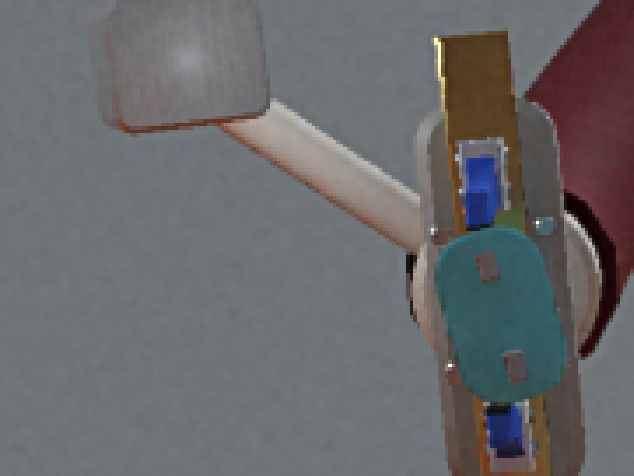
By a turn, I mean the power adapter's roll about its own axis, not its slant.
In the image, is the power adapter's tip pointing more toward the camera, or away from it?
toward
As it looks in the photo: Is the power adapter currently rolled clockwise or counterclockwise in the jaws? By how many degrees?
counterclockwise, 10 degrees
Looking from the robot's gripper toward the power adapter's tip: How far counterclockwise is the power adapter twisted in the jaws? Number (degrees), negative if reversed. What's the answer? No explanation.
-10
